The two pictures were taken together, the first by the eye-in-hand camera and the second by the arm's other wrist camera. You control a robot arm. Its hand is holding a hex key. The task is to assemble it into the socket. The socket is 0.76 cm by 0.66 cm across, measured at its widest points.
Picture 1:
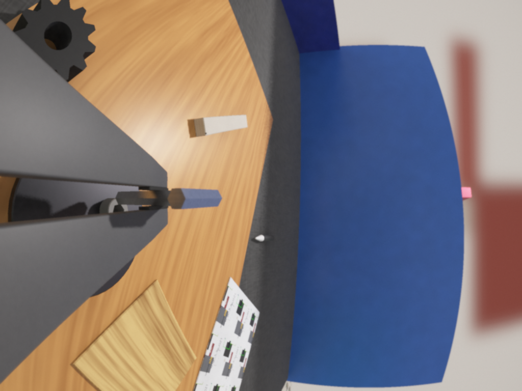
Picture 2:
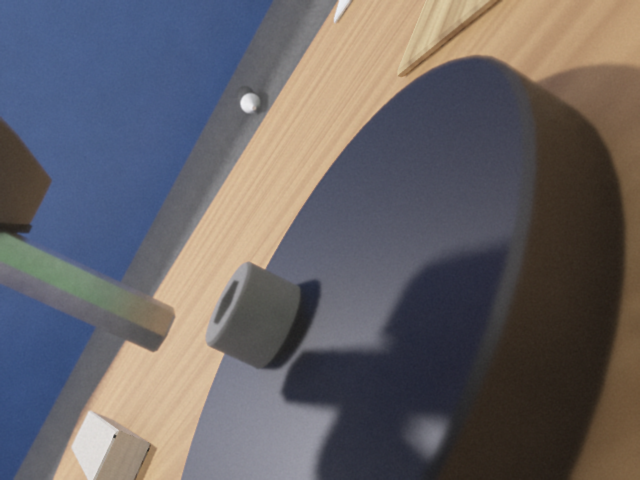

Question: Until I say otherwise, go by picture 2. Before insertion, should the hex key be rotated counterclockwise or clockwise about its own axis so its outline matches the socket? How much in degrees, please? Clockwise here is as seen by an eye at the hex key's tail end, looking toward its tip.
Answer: 10° counterclockwise

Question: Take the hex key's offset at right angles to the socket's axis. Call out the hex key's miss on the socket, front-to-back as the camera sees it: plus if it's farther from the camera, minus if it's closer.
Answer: -2 mm

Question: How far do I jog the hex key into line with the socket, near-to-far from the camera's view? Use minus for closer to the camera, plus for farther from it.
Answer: +2 mm
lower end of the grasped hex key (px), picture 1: x=120, y=198
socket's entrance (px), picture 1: x=118, y=211
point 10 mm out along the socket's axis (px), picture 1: x=130, y=212
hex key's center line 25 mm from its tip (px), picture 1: x=157, y=198
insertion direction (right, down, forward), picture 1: [-0.95, 0.01, 0.32]
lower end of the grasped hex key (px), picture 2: x=166, y=330
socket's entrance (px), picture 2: x=226, y=301
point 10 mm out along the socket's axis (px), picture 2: x=159, y=270
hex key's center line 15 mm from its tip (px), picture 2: x=58, y=280
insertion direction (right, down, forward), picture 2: [0.85, 0.45, 0.27]
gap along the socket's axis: 6 mm
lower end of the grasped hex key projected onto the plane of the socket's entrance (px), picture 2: x=206, y=349
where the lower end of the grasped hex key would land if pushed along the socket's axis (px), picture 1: x=113, y=198

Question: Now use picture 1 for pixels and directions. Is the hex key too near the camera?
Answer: Yes

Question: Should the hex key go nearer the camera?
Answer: No

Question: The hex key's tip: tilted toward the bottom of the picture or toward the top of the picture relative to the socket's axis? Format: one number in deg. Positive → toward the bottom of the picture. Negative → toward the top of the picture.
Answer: 0
